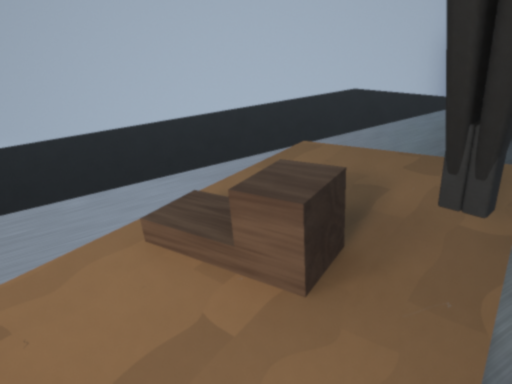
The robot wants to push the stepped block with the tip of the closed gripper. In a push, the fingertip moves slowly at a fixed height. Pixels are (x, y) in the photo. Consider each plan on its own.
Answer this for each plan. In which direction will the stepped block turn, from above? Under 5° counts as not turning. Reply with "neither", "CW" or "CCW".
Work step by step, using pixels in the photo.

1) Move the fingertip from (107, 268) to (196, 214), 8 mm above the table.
Center of mass: (257, 222)
Looking along the push, its line passes 55 mm left of the center of mass.
Pushing on the left turns it clockwise.
Answer: CW

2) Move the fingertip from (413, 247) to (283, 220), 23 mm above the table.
Center of mass: (257, 222)
Looking along the push, its line passes 1 mm left of the center of mass.
That leaves almost no lever to turn it.
Answer: neither
